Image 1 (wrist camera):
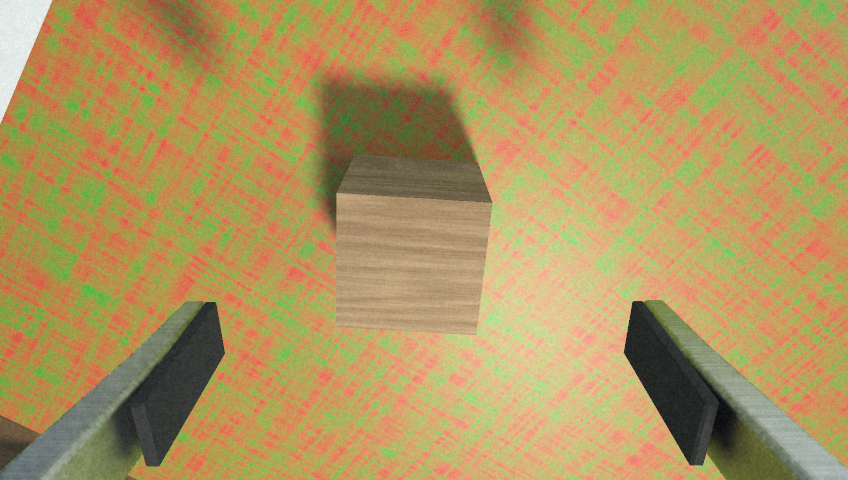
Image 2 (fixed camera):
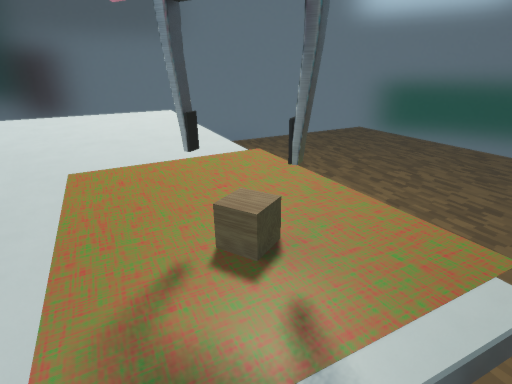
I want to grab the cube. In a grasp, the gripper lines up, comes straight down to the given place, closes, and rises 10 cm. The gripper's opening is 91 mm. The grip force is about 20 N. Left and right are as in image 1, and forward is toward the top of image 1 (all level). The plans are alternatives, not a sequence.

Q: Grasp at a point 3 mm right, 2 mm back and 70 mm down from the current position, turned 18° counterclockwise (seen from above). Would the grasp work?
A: Yes.

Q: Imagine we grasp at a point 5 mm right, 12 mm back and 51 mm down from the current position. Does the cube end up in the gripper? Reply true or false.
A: true

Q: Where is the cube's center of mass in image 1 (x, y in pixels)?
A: [411, 239]

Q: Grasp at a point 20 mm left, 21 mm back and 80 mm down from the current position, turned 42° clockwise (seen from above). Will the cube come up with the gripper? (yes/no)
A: no

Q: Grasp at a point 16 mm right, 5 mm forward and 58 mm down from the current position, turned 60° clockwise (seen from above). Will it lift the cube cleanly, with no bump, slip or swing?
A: No.

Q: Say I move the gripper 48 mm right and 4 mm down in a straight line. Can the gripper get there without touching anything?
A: Yes

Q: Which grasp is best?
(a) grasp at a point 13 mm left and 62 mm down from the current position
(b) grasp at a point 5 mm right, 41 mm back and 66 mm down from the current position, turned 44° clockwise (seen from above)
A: (a)

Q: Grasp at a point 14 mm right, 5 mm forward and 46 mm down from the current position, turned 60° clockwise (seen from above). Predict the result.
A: It slips out as the fingers close.

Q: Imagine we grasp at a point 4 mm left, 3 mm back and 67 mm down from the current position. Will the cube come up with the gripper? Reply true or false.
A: true

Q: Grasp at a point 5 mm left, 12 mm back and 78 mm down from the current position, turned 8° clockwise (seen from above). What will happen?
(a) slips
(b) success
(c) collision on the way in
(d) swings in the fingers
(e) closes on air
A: b
